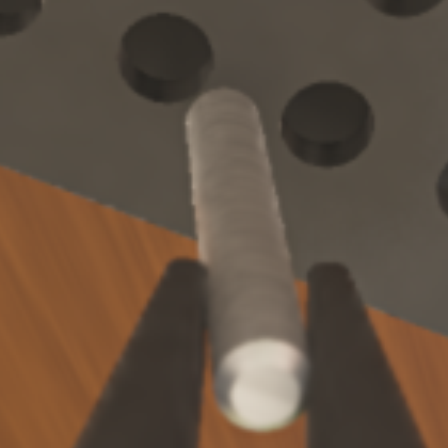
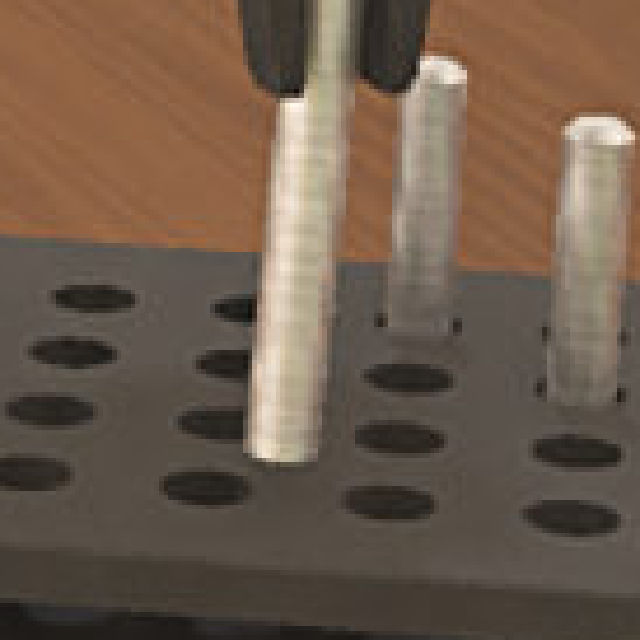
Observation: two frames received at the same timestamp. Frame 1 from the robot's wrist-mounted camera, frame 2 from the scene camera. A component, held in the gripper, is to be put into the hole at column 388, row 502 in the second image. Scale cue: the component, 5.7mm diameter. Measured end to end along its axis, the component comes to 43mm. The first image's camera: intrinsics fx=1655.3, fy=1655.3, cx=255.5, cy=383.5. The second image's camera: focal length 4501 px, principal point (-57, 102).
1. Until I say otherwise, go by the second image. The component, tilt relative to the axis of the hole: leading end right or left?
Left
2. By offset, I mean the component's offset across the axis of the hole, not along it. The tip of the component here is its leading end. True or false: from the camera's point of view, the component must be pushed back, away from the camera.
True
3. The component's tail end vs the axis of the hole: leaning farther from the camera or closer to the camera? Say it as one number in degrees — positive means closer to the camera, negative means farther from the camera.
-6
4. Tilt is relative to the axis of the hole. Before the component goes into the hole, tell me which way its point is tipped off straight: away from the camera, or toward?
Toward
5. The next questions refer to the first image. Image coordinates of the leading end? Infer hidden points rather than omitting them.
(222, 119)
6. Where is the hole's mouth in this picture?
(327, 125)
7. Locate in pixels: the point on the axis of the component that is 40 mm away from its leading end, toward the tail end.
(261, 370)
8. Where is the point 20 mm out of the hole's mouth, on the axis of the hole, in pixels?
(335, 248)
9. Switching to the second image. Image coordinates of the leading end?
(279, 463)
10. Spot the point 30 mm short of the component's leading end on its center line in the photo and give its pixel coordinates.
(318, 75)
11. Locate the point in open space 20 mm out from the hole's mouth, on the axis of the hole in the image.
(402, 253)
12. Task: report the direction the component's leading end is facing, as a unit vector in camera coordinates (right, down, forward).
[-0.08, 0.98, 0.19]
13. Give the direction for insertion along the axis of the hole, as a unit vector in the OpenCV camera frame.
[-0.03, 0.96, 0.29]
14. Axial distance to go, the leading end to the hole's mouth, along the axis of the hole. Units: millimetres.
3.1 mm
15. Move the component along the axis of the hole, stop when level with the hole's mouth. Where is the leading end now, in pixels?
(277, 501)
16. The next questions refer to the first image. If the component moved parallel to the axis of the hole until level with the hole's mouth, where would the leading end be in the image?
(223, 102)
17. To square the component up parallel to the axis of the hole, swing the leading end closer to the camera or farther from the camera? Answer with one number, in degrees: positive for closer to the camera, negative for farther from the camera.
4
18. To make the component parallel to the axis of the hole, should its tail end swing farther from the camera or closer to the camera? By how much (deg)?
Farther, 4°
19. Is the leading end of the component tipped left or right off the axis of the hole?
Left
